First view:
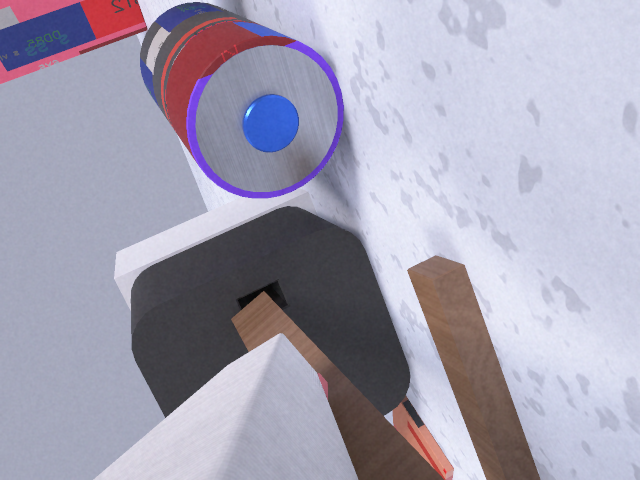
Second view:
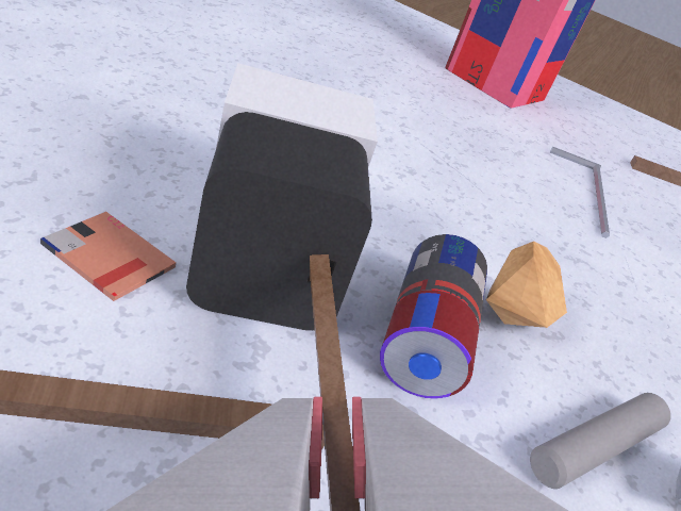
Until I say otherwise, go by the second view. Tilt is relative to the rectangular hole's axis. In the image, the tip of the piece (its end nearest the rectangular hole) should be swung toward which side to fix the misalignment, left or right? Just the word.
right

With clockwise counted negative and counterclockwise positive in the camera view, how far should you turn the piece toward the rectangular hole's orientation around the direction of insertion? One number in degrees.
-16°

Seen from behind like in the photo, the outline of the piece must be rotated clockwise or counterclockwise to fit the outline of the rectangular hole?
clockwise

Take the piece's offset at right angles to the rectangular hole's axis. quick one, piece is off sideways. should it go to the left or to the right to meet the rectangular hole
to the right

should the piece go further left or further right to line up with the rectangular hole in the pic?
further right

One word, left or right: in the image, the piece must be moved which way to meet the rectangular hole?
right

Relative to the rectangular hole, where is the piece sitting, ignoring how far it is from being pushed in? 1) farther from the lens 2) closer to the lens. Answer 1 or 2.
2

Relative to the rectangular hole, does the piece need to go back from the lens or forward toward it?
Back from the lens, 2.5 mm.

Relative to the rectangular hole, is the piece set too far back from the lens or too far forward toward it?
Too far forward toward the lens, 2.5 mm.
